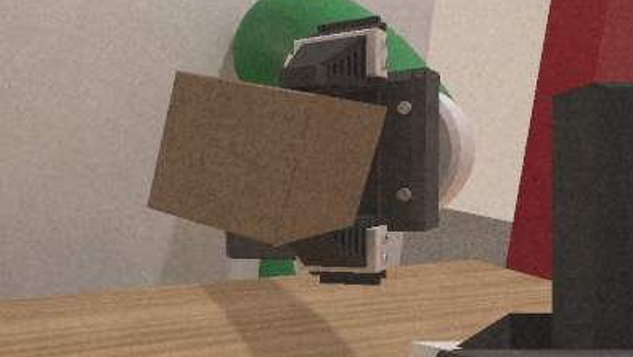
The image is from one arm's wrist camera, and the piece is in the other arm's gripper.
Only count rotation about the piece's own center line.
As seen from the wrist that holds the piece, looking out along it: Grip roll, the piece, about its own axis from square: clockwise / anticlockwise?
anticlockwise
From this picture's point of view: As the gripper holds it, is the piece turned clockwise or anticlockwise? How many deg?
clockwise, 16°
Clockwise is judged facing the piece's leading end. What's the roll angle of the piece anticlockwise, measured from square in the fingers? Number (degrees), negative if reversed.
-16
